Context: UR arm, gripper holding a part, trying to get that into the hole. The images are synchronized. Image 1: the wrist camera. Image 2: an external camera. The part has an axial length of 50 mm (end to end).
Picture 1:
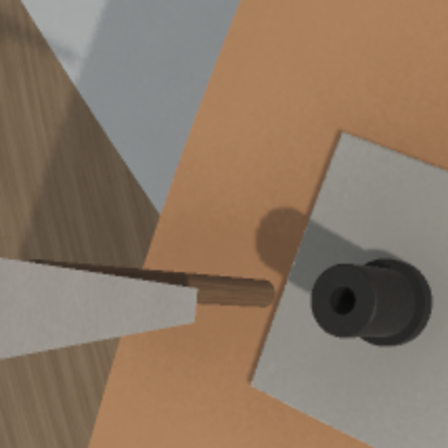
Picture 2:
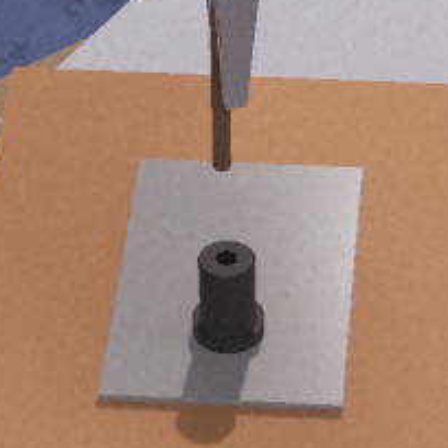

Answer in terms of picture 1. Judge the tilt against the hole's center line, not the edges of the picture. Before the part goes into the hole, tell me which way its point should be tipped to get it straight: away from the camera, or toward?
Away

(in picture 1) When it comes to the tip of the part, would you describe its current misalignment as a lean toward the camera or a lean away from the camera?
Toward
